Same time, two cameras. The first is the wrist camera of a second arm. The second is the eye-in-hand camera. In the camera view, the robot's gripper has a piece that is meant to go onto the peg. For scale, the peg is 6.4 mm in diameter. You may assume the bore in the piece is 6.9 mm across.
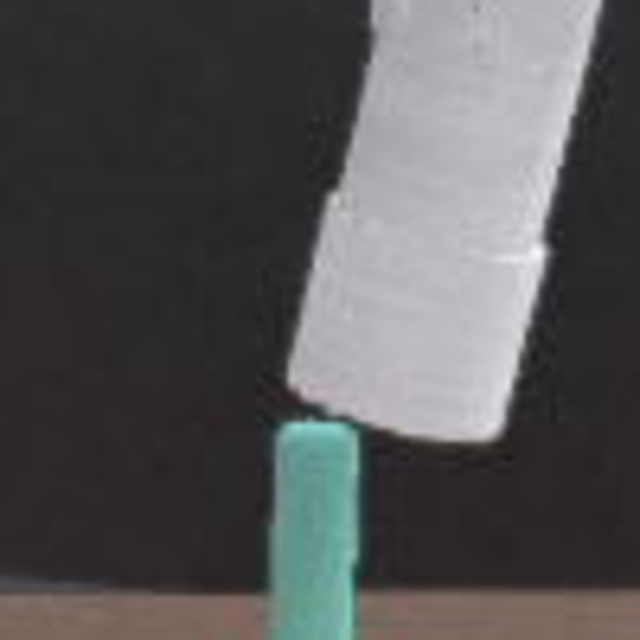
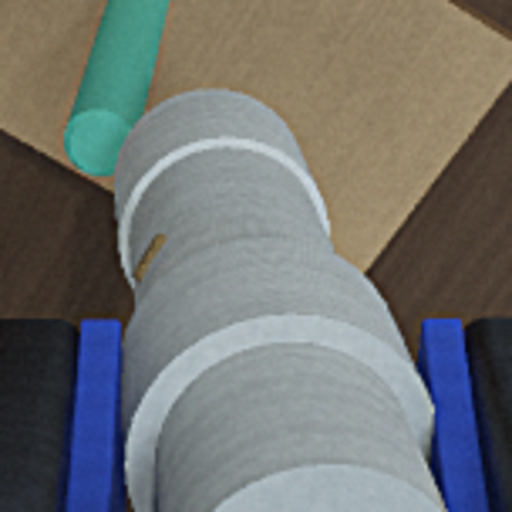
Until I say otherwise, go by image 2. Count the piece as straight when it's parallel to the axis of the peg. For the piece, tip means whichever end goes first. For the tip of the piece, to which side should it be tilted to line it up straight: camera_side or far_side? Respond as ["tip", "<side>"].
["tip", "camera_side"]
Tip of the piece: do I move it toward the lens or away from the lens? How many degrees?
Toward the lens, 9°
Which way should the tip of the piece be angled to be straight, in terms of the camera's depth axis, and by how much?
Toward the camera, 9°
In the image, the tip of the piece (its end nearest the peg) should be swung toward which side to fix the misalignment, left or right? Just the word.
right
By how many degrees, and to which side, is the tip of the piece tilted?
7° to the left
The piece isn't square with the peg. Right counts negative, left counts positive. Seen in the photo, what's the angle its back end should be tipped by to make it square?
7°
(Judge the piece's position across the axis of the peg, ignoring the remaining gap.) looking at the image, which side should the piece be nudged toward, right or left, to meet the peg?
left
